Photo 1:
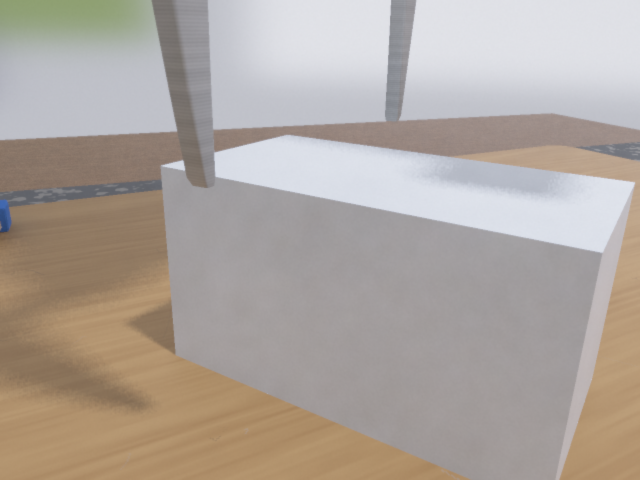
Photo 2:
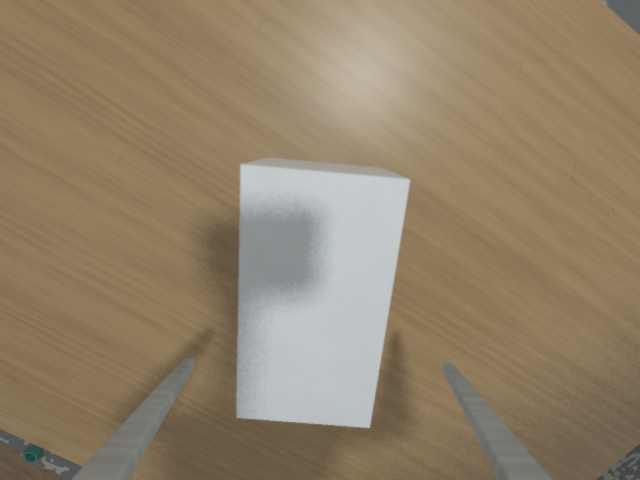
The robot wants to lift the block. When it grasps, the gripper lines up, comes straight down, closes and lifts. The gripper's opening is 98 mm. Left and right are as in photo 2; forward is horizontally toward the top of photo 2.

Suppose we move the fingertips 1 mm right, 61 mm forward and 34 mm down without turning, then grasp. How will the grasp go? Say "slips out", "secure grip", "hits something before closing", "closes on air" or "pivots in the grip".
secure grip

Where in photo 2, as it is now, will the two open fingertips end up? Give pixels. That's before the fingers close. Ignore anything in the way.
(209, 194) and (431, 198)

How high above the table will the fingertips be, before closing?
31 mm

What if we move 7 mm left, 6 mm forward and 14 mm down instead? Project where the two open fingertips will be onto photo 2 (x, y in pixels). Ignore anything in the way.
(188, 329) and (415, 334)

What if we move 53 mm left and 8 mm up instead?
(43, 374) and (306, 380)

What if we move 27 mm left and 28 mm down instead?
(158, 324) and (364, 328)
